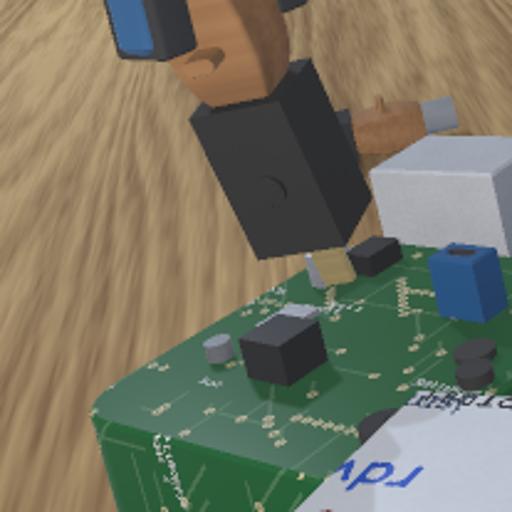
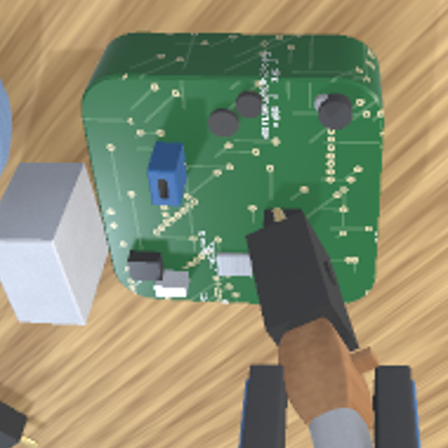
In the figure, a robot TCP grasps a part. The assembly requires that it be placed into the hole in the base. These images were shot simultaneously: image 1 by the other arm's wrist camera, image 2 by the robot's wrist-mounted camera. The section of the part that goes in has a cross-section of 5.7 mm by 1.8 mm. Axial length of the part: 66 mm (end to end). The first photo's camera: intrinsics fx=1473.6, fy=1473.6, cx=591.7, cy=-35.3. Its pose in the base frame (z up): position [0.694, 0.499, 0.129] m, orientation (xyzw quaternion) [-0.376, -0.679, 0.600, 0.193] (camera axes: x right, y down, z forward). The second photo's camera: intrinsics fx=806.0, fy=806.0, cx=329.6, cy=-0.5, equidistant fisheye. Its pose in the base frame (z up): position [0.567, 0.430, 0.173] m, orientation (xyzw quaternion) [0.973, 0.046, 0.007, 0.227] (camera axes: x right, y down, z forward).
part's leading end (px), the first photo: (340, 280)
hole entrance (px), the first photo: (461, 252)
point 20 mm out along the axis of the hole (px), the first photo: (437, 144)
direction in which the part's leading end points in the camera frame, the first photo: [0.31, 0.87, 0.37]
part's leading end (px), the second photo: (280, 215)
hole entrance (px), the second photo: (163, 189)
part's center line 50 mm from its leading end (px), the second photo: (330, 398)
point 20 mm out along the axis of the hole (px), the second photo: (147, 249)
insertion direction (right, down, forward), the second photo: [0.01, -0.44, 0.90]
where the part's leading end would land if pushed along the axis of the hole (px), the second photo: (282, 192)
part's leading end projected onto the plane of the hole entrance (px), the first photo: (351, 324)

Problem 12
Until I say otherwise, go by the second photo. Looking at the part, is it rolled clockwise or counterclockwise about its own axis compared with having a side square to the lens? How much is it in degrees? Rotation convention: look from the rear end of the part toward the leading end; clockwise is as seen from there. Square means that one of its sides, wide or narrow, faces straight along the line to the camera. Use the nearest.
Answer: Unclear from this view: somewhere between 4.0° clockwise and 27.0° counterclockwise. A closer look or another angle would help.

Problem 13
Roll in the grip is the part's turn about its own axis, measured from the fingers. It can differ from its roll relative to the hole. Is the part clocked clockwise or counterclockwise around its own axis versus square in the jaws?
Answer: counterclockwise

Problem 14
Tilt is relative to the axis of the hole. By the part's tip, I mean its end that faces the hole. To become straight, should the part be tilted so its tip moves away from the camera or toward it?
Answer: It should be tilted so its tip moves toward the camera.

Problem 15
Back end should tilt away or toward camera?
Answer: away

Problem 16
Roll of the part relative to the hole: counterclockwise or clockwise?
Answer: counterclockwise

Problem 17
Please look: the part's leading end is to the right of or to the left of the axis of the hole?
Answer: right

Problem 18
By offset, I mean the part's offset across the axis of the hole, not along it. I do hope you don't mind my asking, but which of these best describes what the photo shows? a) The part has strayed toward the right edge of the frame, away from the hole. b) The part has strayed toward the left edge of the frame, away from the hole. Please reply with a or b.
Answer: a

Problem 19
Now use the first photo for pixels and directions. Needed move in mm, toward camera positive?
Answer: -18.2 mm

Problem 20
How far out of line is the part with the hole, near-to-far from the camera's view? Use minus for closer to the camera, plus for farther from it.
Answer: -18.2 mm
